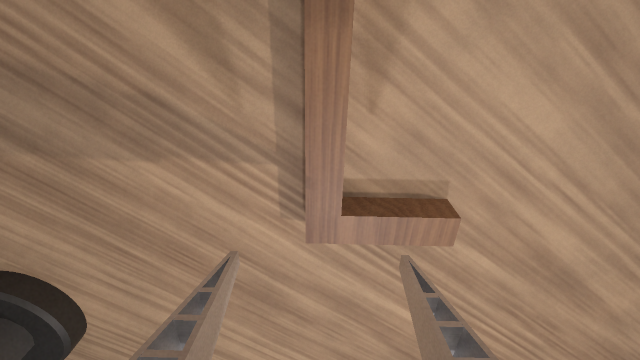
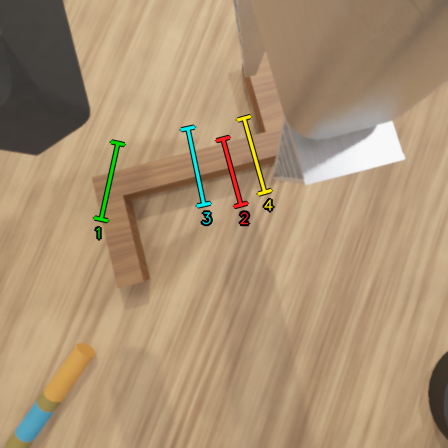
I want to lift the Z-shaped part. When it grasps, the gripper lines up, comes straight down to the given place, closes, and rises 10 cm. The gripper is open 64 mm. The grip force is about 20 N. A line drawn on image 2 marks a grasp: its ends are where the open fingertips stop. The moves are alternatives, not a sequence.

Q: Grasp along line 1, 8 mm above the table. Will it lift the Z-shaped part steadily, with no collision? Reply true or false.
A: false

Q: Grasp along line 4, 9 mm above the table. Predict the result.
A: It's held firmly, and lifts cleanly.
